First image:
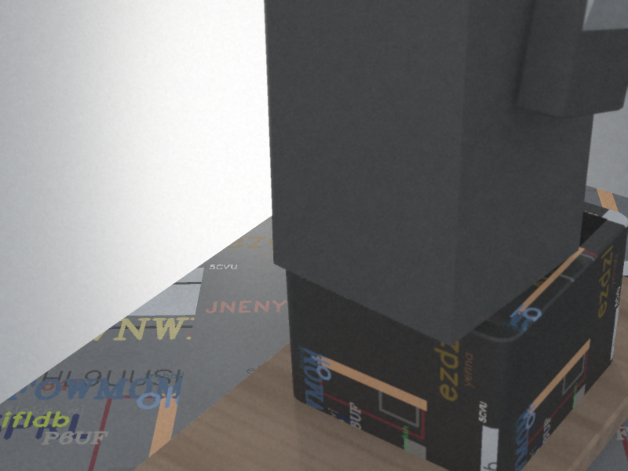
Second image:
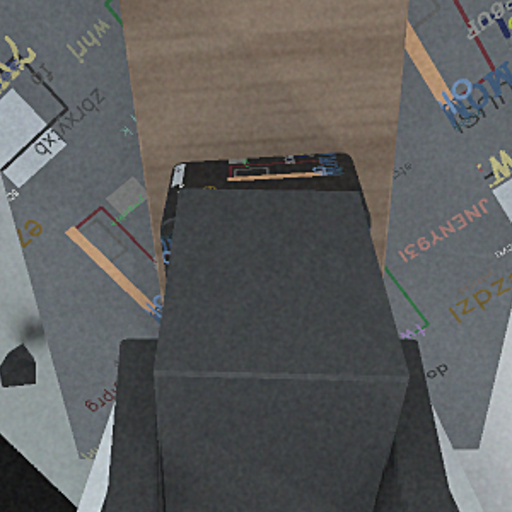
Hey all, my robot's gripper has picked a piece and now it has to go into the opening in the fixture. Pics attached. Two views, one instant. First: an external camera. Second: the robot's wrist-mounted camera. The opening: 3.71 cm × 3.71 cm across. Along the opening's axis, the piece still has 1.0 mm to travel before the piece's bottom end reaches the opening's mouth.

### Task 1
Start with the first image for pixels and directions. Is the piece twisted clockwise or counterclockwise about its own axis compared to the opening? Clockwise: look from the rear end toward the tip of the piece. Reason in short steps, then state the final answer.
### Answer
Across its tip, its midline runs from (346, 226) to (515, 297)
Matched to the opening, that would run from (341, 229) to (520, 293)
So it's rolled about 5° clockwise
Answer: Clockwise
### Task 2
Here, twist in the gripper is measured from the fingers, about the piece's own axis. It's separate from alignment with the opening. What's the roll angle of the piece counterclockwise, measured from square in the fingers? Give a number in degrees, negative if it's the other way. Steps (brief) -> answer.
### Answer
Across its tip, its midline runs from (346, 226) to (515, 297)
Square in the fingers, that would run from (346, 226) to (515, 297)
So it's rolled about 0°
Answer: 0
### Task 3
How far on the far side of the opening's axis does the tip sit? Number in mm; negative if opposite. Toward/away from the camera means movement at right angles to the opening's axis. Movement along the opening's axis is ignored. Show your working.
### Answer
The first image: tip at (426, 259), opening at (458, 235)
The second image: tip at (263, 264), opening at (266, 303)
Let g be the gap along the axis, d the offset away from the first image's camera, and s the offset to the right in the first image
s ≈ -5.2 mm
In the first image it looks -4.2 mm out along the axis: 0.85 g + 0.53 d + 0.01 s = -4.2
In the second image it looks -0.2 mm across the axis (right is positive): 0.51 d - 0.86 s = -0.2
Solving: g = 0.8 mm, d = -9.2 mm
Answer: -9.2
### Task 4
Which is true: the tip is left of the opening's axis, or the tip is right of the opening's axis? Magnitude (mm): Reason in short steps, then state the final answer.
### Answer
Tip at (426, 259), opening at (458, 235)
Gap along the axis ≈ 1.0 mm
Pushed straight in, it lands at (426, 264)
Its miss has a component of 31.3 px left
Scale that way ≈ 6.04 px/mm
Offset = 31.3 / 6.04 = 5.2 mm
Answer: Left, 5.2 mm
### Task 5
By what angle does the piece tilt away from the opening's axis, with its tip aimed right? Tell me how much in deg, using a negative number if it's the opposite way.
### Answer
-1
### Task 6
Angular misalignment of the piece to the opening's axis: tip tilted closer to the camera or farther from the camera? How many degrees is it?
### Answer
Closer, 2°
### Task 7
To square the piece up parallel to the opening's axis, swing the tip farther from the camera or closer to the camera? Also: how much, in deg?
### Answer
Farther, 2°
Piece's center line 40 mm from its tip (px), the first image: (435, 26)
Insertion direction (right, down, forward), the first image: [0.04, 0.85, 0.53]
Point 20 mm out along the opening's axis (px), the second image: (269, 357)
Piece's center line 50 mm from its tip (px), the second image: (271, 433)
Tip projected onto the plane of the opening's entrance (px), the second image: (263, 262)
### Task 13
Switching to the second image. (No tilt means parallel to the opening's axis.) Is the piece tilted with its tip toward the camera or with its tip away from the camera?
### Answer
It's tilted 2° with its tip toward the camera.
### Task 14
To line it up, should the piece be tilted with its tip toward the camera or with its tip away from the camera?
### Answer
Tilt it 2° with its tip away from the camera.
